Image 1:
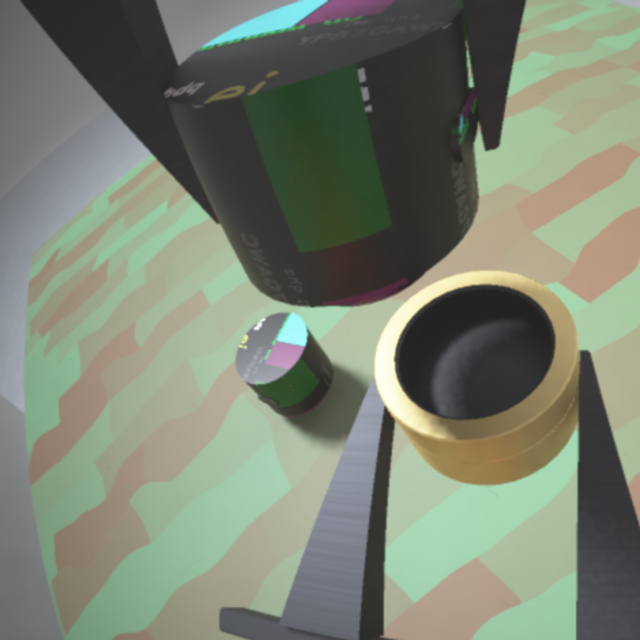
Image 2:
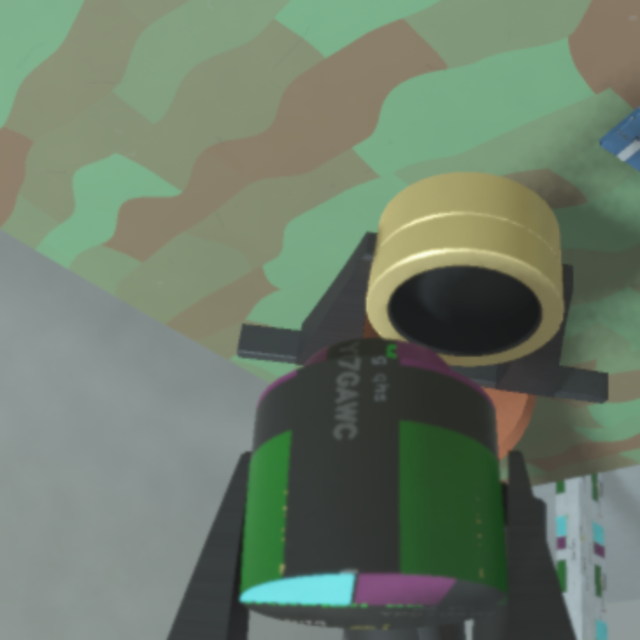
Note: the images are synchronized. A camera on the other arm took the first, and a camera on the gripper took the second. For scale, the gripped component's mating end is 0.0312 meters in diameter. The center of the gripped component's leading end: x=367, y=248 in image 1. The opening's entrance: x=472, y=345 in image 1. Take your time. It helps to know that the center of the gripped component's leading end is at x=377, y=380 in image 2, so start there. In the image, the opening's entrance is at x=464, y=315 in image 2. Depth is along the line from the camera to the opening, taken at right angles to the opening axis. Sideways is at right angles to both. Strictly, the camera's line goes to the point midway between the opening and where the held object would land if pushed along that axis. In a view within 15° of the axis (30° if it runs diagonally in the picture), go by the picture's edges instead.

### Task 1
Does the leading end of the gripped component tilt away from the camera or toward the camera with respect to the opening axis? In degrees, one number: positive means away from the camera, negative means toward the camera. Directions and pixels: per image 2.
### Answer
1

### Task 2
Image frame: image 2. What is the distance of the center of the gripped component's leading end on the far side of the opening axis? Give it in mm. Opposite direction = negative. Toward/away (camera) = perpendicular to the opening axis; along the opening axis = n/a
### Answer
-8.0

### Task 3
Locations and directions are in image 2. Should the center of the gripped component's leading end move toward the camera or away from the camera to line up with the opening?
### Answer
away

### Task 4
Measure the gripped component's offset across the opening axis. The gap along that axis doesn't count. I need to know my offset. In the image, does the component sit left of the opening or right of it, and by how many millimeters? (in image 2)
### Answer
Left of it, 17.1 mm
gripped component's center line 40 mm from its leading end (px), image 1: x=314, y=53
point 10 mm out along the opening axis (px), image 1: x=463, y=315
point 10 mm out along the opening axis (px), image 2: x=462, y=352
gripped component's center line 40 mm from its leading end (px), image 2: x=375, y=583
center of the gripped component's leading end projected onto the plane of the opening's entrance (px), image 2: x=388, y=287
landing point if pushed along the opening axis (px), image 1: x=400, y=323

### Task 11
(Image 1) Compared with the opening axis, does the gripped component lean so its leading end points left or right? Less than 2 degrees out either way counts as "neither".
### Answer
left

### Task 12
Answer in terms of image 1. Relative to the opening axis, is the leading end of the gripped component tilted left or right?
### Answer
left

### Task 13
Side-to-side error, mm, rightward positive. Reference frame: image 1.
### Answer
-12.8 mm

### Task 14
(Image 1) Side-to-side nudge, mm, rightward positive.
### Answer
12.8 mm
